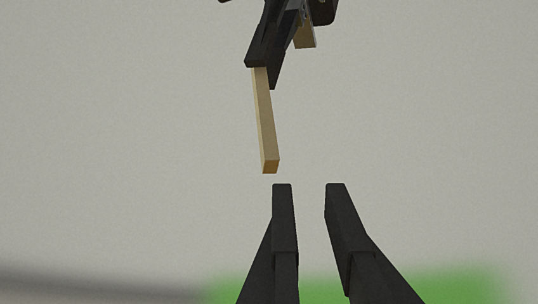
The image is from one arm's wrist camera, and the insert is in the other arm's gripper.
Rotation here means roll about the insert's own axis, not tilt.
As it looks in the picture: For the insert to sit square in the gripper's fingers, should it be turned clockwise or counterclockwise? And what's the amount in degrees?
23.2° counterclockwise
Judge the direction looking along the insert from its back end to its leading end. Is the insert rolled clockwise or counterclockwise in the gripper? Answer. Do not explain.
Counterclockwise
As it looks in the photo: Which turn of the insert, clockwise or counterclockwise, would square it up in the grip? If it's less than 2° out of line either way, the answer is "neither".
Counterclockwise
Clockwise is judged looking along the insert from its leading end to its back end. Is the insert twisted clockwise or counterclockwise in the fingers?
Clockwise
